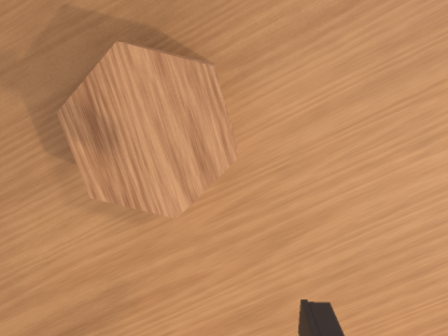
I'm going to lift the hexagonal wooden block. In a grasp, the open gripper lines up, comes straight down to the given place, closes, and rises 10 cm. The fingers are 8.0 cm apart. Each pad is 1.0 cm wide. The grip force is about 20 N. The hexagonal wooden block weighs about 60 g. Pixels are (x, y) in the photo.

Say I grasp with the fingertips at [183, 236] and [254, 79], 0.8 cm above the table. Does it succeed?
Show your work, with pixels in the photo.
Way in: clear.
The fingers overlap it by 2.1 cm from their tips.
They meet a corner or a slope.
That's too steep for friction to hold.
Answer: No.
